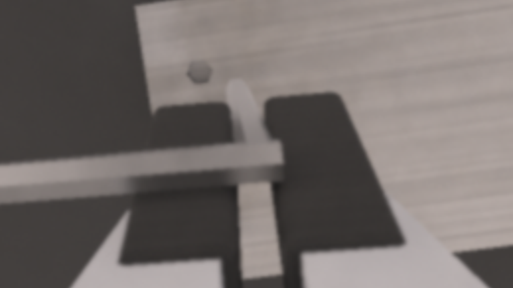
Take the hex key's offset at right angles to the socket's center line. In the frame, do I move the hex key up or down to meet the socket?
up

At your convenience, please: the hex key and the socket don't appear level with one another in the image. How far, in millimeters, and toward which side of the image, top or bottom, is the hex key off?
Toward the bottom, 2 mm

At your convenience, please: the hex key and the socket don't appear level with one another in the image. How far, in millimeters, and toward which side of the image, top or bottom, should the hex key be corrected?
Toward the top, 2 mm

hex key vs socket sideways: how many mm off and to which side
6 mm, right

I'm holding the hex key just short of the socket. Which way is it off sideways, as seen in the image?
Right.

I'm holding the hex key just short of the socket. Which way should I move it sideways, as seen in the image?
Left.

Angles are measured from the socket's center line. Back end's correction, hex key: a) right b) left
b
